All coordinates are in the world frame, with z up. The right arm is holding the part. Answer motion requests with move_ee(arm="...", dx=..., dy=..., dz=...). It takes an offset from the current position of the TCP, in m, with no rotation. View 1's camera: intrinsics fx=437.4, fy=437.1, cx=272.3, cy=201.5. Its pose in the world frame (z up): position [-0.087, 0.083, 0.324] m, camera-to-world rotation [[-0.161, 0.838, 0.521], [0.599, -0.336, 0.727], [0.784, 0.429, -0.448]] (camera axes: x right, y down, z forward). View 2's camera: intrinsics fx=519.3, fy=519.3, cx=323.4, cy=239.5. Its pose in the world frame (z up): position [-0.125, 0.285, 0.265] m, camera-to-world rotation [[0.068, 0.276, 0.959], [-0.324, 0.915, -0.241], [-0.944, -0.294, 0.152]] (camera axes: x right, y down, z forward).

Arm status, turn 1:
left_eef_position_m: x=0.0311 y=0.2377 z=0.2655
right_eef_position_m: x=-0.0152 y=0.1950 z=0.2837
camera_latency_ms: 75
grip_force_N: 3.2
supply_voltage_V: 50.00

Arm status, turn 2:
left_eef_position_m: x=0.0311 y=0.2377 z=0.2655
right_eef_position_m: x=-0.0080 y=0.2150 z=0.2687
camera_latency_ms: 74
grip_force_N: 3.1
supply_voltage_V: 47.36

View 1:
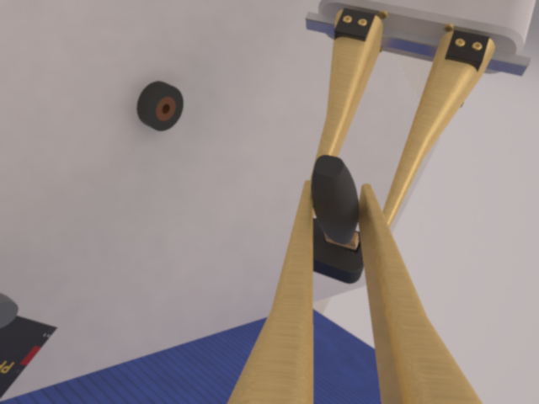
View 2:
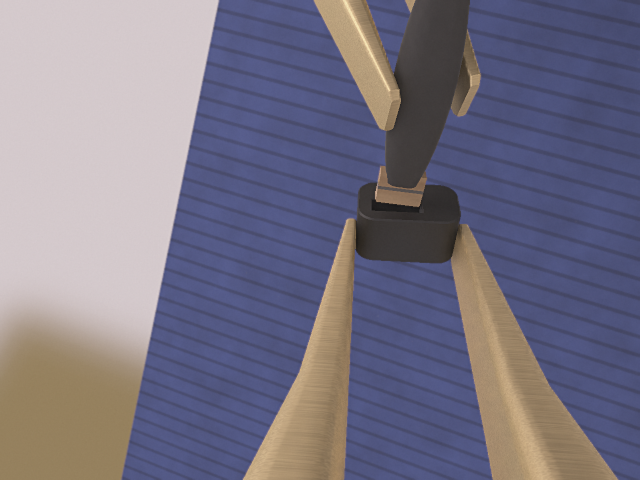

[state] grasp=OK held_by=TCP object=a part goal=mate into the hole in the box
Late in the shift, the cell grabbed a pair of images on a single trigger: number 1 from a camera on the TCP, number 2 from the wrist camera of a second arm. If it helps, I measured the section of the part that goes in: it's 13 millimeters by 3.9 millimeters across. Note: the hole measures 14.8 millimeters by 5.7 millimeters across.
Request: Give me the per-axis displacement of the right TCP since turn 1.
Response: x=0.0072 y=0.0200 z=-0.0150
